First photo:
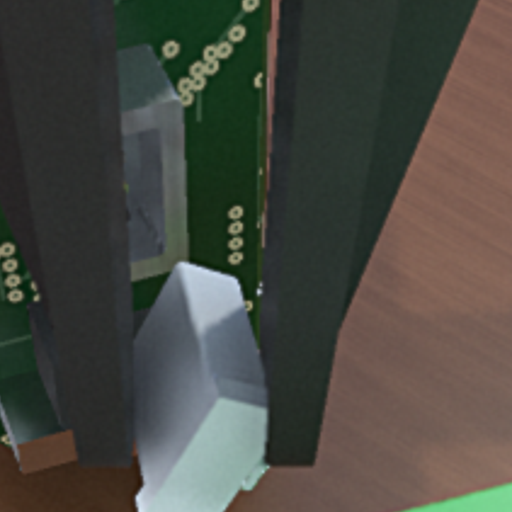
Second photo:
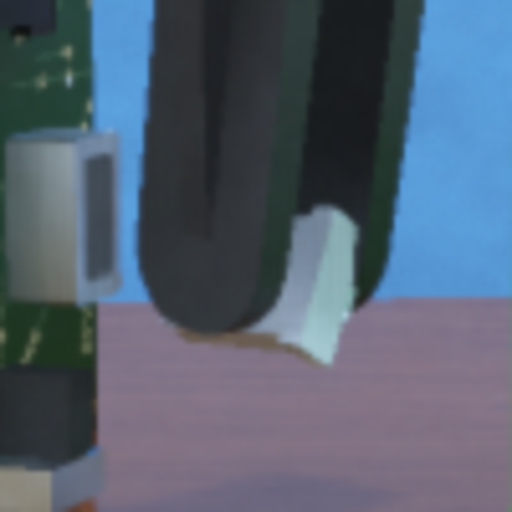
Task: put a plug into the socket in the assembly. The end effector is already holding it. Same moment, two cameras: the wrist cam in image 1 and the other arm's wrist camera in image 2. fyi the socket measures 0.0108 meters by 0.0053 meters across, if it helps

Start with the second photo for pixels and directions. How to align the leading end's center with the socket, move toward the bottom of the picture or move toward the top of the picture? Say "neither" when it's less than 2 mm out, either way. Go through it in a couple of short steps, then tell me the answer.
Leading end at (188, 275), socket at (98, 217)
Gap along the axis ≈ 8.2 mm
Pushed straight in, it lands at (102, 270)
Its miss has a component of 51.8 px toward the bottom of the picture
Scale that way ≈ 11.65 px/mm
Offset = 51.8 / 11.65 = 4.4 mm
=> up

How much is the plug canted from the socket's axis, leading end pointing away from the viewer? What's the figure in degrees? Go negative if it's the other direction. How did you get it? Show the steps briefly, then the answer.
If it were straight, the plug would be seen about 66° from end-on
It's seen about 57° from end-on
Its rear end leans 66 - 57 = 9° toward the viewer, so its leading end points away from the viewer
=> +9

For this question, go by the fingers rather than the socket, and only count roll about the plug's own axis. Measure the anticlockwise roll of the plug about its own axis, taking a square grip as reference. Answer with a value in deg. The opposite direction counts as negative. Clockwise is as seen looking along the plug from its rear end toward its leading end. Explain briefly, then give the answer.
Across its leading end, its midline runs from (172, 333) to (204, 218)
Square in the fingers, that would run from (188, 336) to (188, 214)
So it's rolled about 27° clockwise
=> -27

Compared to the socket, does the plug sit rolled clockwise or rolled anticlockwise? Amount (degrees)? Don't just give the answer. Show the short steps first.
Across its leading end, its midline runs from (172, 333) to (204, 218)
Matched to the socket, that would run from (189, 336) to (187, 214)
So it's rolled about 29° clockwise
=> clockwise, 29°

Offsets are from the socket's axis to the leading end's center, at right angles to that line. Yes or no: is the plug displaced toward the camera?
No
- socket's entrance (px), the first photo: (129, 202)
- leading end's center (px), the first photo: (175, 323)
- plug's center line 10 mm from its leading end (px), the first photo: (201, 423)
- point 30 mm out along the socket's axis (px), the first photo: (278, 503)
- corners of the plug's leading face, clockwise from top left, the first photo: (177, 257), (239, 276), (174, 383), (115, 368)
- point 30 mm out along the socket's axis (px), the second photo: (428, 236)
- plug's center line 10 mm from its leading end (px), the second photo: (288, 284)
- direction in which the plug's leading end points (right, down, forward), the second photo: [-0.83, -0.08, 0.55]
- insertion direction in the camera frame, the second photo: [-0.90, -0.06, 0.42]
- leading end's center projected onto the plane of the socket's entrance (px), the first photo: (140, 252)
